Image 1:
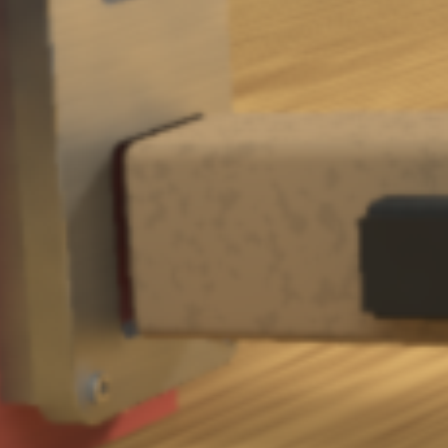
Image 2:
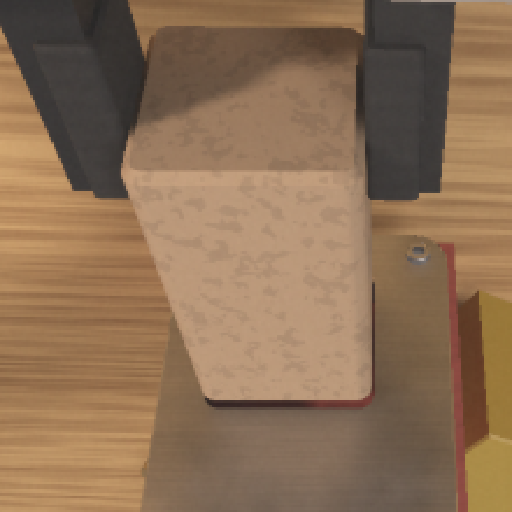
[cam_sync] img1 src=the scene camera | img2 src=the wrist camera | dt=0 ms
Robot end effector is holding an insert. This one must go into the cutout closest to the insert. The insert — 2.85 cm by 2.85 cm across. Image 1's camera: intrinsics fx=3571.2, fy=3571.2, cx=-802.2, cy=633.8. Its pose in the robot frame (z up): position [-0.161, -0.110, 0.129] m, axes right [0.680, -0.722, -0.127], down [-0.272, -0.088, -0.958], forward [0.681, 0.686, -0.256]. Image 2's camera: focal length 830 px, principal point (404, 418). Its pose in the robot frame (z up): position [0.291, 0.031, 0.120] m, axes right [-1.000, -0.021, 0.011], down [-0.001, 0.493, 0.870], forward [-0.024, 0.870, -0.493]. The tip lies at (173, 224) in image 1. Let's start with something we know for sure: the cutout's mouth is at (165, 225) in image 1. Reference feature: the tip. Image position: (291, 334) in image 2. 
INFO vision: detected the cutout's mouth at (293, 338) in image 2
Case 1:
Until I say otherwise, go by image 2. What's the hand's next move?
It's lined up and straight, so guide it straight in.
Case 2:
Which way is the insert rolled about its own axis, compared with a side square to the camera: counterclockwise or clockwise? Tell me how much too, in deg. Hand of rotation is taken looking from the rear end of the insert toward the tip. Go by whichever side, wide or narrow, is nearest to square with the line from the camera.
Clockwise, 11 degrees
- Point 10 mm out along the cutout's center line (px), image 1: (227, 225)
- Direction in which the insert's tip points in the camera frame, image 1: [-0.72, -0.08, 0.68]
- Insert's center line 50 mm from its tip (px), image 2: (250, 100)
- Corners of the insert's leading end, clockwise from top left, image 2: (224, 275), (366, 276), (364, 397), (209, 397)
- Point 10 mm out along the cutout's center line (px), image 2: (287, 303)
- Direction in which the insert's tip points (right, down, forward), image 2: [-0.02, 0.49, 0.87]
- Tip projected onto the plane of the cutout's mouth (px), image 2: (292, 338)
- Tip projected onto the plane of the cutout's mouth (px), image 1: (165, 224)
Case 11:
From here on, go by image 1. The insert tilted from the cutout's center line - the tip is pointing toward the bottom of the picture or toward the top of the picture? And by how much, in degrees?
0 degrees
